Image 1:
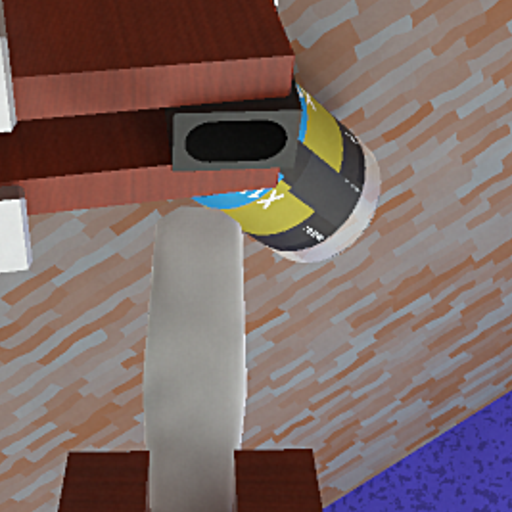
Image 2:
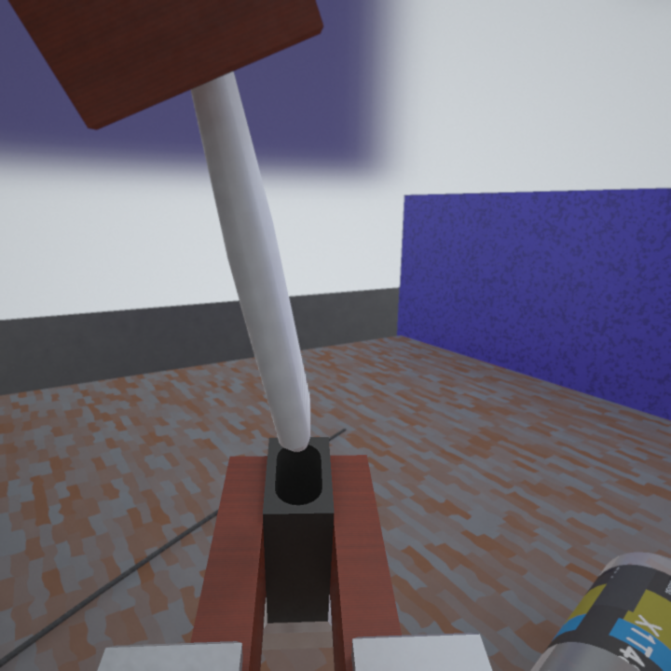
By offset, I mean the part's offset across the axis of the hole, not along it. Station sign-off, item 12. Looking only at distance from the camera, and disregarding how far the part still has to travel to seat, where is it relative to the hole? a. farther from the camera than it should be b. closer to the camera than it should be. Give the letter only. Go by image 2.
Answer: b
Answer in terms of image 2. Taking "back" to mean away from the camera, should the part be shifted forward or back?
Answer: back
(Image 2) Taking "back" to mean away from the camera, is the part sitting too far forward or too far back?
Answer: too far forward
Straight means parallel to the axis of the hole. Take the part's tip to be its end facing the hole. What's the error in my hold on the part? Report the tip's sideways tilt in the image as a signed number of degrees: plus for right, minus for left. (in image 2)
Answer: 9.7°
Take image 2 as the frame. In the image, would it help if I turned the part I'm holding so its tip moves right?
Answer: No
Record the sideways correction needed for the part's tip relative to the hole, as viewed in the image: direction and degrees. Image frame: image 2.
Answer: Left, 9.7°
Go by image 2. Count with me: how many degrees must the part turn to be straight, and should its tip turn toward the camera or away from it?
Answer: 7.1 degrees, toward the camera.
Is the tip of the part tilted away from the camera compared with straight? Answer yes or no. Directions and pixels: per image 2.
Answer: yes
